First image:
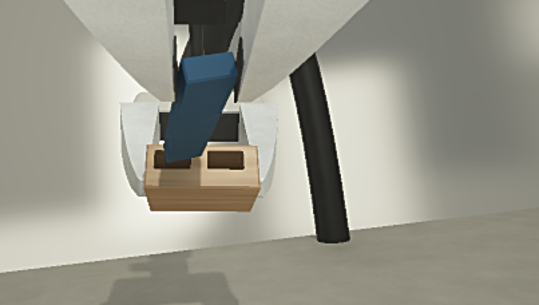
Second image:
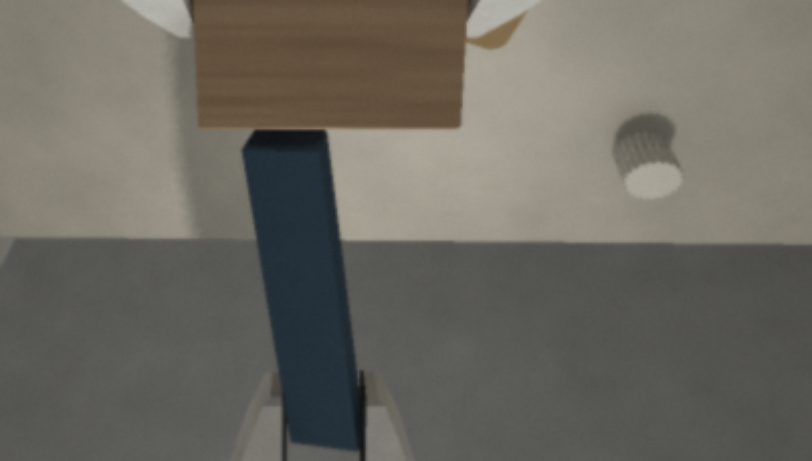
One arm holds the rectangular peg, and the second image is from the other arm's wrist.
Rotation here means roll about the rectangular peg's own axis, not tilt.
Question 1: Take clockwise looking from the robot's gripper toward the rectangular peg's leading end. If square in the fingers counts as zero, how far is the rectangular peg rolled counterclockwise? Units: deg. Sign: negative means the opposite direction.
14
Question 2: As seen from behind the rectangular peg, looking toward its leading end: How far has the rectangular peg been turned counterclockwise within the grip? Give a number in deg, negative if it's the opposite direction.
14
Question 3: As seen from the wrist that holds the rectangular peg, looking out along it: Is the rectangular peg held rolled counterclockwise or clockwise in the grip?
Counterclockwise
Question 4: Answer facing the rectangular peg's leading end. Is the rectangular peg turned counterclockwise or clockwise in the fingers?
Clockwise
